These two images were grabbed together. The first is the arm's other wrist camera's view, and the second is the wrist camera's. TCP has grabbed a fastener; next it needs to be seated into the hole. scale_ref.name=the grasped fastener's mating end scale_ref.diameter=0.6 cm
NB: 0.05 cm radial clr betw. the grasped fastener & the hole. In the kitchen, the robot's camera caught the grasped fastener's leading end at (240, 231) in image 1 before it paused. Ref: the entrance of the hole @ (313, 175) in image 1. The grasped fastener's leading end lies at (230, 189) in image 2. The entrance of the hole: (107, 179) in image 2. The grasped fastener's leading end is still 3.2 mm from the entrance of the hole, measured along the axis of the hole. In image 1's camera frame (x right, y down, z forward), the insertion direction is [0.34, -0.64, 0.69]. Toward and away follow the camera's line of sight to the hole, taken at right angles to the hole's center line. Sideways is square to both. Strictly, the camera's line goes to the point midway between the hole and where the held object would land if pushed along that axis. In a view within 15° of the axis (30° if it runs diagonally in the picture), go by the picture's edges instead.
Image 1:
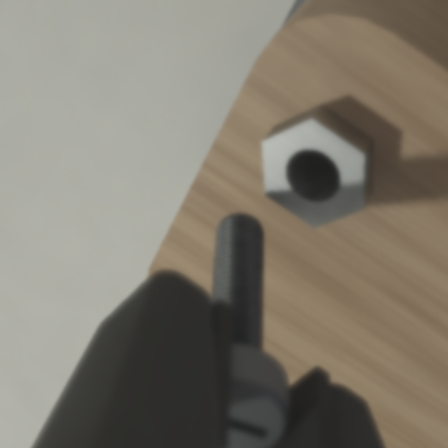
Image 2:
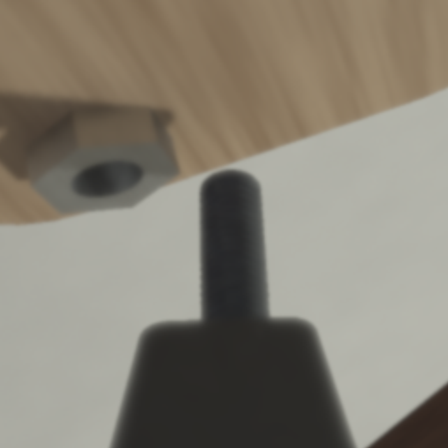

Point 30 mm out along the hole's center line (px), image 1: (215, 324)
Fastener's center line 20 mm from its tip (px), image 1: (235, 340)
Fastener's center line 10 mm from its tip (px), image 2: (233, 273)
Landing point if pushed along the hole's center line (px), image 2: (222, 160)
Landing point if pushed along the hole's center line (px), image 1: (249, 218)
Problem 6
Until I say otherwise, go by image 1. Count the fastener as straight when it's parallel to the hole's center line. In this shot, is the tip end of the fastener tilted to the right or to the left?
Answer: It's tilted to the left.
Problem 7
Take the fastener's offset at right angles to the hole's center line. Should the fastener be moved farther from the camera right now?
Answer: No
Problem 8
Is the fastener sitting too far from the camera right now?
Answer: Yes
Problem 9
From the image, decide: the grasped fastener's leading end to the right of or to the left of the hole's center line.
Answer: Left
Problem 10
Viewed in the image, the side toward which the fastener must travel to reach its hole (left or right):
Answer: Right
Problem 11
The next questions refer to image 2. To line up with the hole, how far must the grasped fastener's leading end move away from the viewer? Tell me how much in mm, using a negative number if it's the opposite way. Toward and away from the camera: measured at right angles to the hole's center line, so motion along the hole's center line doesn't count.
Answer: -2
